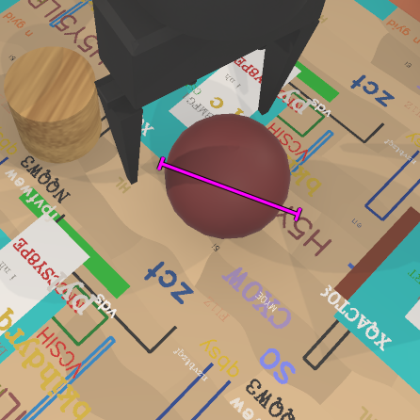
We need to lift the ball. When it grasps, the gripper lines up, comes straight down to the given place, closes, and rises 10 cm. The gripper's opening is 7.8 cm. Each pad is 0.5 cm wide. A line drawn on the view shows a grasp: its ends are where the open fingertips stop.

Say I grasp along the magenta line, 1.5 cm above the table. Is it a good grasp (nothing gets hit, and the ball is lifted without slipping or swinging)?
Yes.
